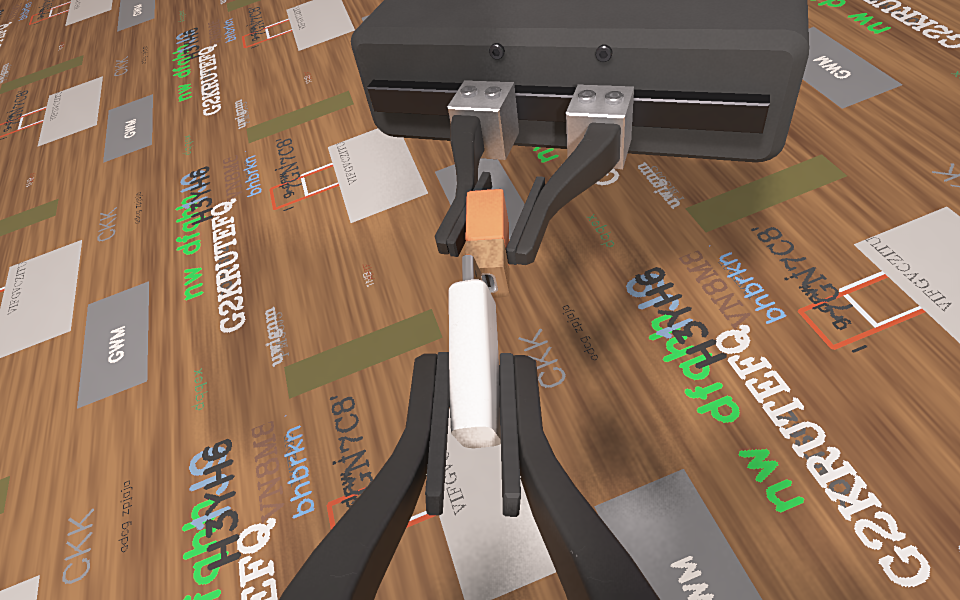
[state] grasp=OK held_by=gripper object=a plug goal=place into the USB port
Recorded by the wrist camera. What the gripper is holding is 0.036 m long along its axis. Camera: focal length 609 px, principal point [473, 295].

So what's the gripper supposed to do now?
Tilt the plug's rear end 3 deg left and 4 deg away from the camera, pivoting on its tip. Roll it 7 deg clockwise, as seen from its rear end. Move the plug 3.7 mm right and 27.2 mm away from the camera. Then push it straight in.
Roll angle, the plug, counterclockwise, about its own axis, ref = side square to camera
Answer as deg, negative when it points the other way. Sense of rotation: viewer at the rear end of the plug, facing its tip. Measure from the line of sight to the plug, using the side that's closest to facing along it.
15
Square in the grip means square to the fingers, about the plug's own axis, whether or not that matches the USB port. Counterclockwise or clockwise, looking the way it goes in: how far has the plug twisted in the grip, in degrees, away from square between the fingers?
counterclockwise, 16 degrees
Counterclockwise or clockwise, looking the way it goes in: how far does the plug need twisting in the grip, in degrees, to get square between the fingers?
clockwise, 16 degrees
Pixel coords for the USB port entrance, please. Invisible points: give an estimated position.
[487, 283]
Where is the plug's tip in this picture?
[471, 265]
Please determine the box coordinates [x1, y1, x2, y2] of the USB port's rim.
[479, 274, 495, 292]
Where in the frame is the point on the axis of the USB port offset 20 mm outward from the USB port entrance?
[487, 358]
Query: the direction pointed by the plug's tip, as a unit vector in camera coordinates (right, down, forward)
[-0.03, -0.85, 0.52]
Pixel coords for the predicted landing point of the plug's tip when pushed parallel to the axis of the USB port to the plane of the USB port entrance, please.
[472, 219]
